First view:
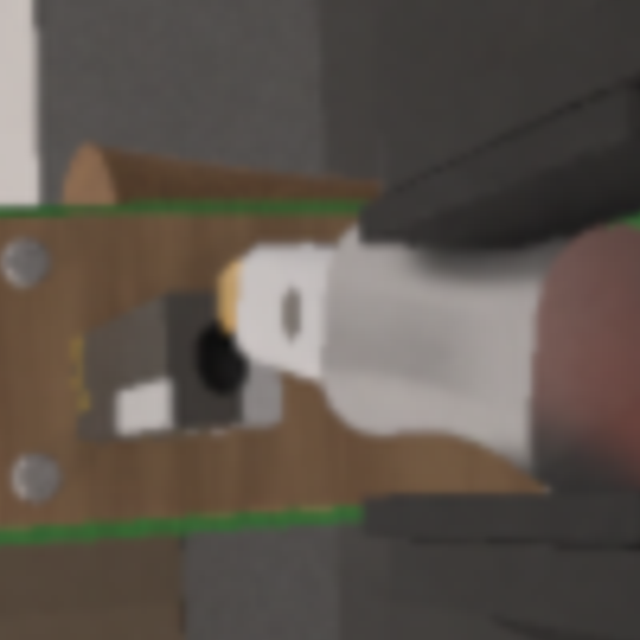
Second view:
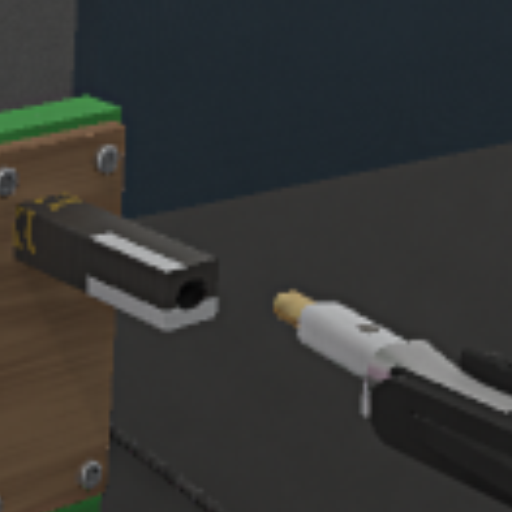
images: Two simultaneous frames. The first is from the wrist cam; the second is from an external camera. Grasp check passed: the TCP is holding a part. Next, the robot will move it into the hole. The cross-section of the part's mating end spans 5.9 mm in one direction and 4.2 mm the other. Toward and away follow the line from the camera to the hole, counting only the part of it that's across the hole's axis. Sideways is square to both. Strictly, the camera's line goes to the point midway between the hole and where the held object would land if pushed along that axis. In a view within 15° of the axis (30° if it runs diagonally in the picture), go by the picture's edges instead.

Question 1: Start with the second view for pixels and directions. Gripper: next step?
Tilt the part's tail end 4° toward the top of the picture and 9° to the far side, pivoting on its tip. Twist it 3° counterclockwise, as seen from its tail end. Move the part 5 mm toward the bottom of the picture and 1 mm to the near side. Then guide it straight in.
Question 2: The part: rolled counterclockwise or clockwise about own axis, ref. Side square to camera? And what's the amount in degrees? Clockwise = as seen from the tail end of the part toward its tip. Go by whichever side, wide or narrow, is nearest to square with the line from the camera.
Unclear from this view: somewhere between 11° counterclockwise and 51° counterclockwise. A closer look or another angle would help.
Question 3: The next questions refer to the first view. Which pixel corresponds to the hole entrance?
(223, 357)
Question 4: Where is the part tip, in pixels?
(244, 297)
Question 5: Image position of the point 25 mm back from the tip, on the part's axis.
(356, 318)
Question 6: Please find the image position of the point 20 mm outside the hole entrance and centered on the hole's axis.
(294, 336)
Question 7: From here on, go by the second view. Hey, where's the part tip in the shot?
(286, 303)
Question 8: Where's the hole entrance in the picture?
(191, 294)
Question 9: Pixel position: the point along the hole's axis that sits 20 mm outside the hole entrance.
(273, 331)
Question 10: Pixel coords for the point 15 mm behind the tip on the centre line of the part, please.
(340, 334)
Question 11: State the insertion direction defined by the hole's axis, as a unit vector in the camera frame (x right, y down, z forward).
[-0.66, -0.10, 0.75]
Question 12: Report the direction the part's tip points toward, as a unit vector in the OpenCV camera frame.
[-0.52, -0.10, 0.85]
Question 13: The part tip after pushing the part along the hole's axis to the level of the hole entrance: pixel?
(206, 268)
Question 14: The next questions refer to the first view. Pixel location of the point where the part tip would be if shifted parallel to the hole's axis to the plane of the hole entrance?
(179, 322)
